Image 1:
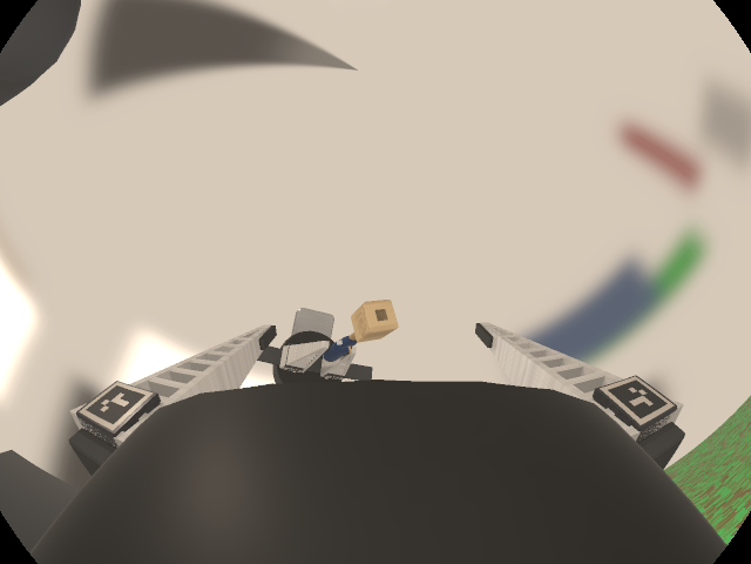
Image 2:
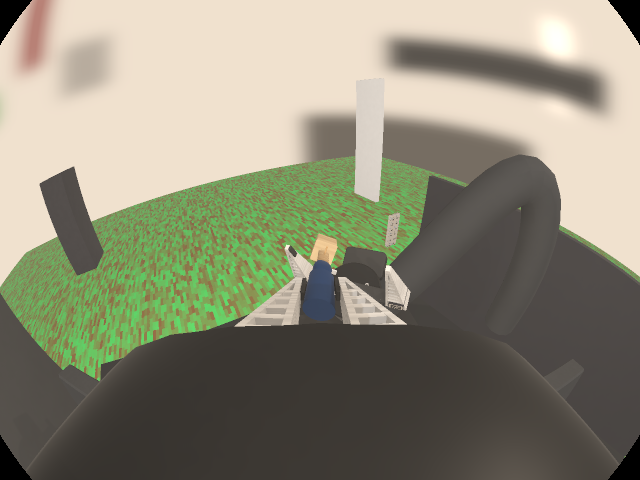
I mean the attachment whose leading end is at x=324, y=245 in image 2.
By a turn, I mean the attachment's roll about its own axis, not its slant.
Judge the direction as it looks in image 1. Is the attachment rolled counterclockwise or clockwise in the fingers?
Counterclockwise
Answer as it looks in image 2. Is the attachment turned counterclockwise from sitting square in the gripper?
No
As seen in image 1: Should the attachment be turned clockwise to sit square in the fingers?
Yes
